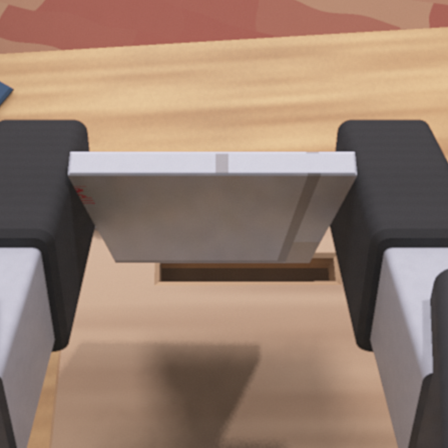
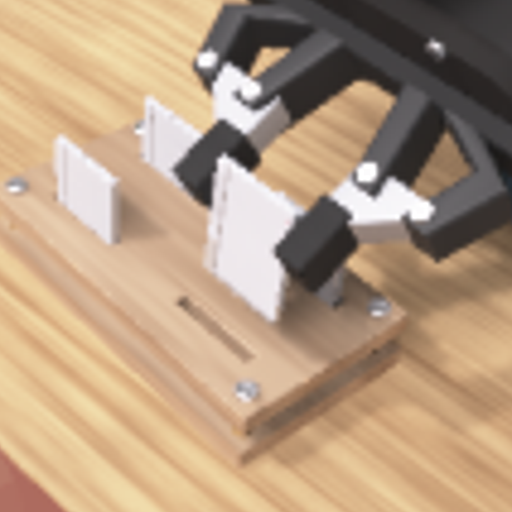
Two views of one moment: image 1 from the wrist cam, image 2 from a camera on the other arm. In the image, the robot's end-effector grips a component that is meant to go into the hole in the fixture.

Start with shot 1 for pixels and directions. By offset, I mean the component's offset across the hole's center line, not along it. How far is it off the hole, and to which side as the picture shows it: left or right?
4.9 mm to the left

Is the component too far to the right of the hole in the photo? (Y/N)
N

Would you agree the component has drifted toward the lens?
Yes

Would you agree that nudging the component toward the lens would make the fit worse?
Yes

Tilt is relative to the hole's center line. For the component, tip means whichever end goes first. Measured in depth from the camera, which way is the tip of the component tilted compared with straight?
Away from the camera

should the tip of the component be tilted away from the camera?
no

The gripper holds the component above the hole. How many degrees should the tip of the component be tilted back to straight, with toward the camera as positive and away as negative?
+3°
